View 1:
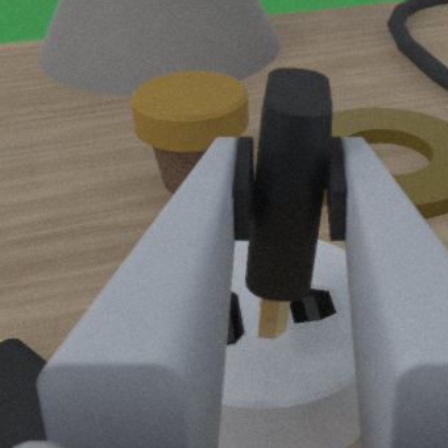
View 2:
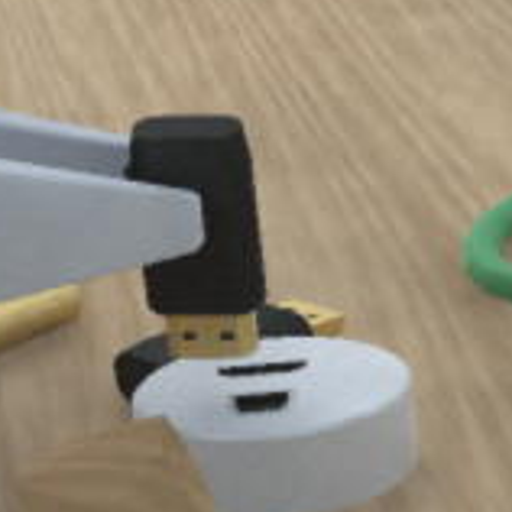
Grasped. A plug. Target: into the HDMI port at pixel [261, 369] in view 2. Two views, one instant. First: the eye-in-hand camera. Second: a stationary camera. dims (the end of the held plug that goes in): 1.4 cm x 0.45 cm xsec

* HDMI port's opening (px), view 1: (227, 315)
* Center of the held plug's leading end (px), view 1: (272, 310)
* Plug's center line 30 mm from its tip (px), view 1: (292, 149)
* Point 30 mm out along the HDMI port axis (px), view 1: (220, 166)
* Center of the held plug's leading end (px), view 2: (213, 353)
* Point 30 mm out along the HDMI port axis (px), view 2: (243, 196)
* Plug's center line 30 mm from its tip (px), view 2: (193, 183)
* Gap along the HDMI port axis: 6.1 mm
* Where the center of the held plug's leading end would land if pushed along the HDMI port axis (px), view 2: (217, 388)
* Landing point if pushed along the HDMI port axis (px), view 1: (273, 338)
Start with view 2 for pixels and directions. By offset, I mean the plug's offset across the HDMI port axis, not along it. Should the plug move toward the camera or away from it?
away
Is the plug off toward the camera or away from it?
toward
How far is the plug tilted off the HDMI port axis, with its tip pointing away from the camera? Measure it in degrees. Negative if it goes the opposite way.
6.1
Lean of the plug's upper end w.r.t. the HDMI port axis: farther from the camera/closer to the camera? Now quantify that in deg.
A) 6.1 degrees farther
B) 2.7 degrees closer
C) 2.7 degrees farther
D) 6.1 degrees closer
D
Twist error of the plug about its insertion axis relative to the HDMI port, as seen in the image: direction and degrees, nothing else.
clockwise 10.6°
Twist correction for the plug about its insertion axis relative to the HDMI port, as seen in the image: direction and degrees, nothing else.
counterclockwise 10.6°
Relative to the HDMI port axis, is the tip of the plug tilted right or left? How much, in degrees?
Right, 0.3 degrees
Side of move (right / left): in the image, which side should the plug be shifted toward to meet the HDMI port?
Right
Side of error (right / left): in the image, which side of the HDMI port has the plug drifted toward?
Left
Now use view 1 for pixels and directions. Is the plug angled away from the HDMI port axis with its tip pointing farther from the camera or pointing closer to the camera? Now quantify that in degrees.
Closer, 0.7 degrees
